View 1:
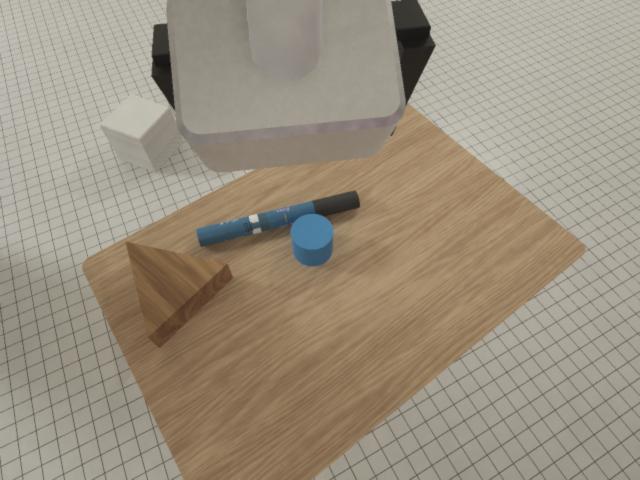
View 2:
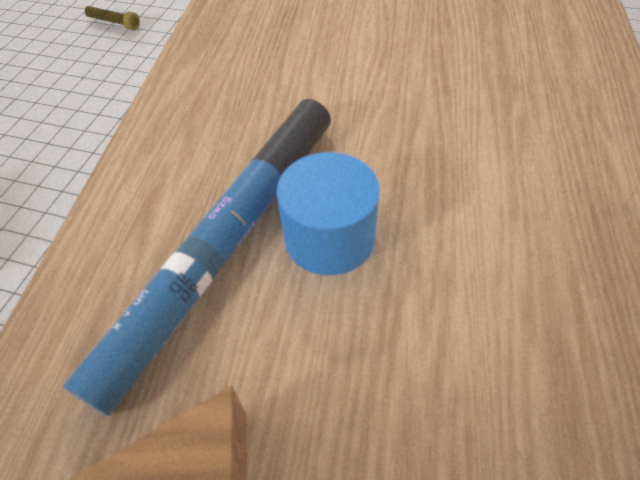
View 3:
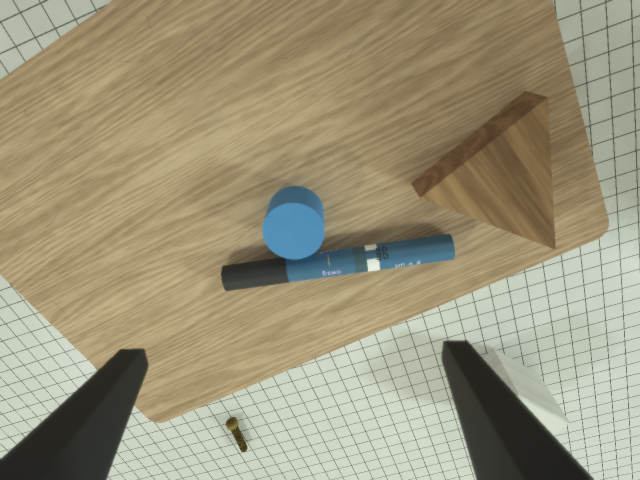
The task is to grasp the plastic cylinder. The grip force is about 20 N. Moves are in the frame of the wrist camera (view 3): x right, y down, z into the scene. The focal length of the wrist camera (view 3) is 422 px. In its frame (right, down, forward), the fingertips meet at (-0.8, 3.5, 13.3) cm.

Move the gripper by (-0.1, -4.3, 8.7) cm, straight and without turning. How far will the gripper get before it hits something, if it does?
All the way
